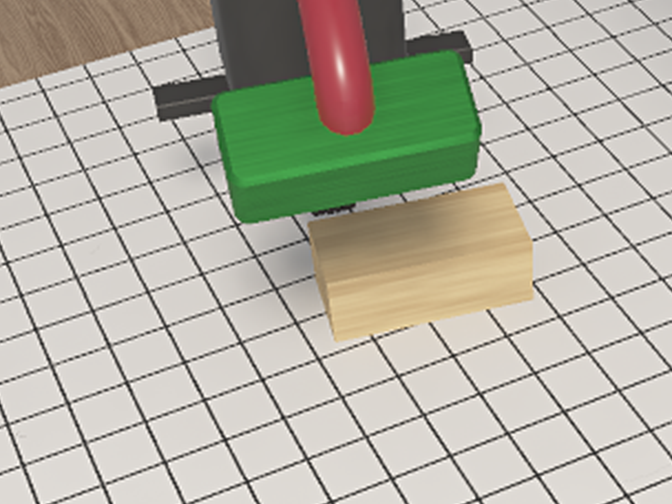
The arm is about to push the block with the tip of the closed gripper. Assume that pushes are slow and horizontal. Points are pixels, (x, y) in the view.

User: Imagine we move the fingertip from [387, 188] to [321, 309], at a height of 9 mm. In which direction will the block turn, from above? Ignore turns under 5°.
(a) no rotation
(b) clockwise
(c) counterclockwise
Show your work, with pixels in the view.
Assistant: In the view, it goes mostly down.
The center of mass is at [420, 261]. Projected to the push's height, it's at [421, 268].
The push's line passes left of the center of mass.
Pushing down, left of the center of mass, turns it counterclockwise.
Answer: c
